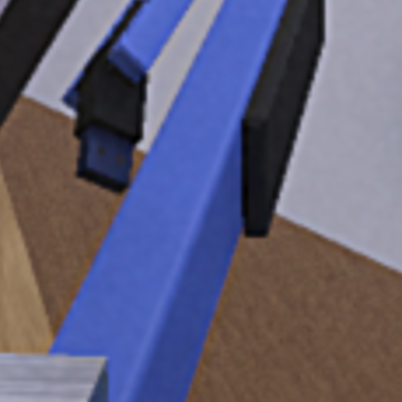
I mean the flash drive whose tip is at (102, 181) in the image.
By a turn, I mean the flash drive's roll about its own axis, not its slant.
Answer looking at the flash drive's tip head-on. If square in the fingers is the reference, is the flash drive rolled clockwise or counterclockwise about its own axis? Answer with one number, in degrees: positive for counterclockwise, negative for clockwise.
0
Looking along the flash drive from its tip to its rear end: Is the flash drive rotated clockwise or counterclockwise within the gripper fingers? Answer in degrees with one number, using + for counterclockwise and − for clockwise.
0
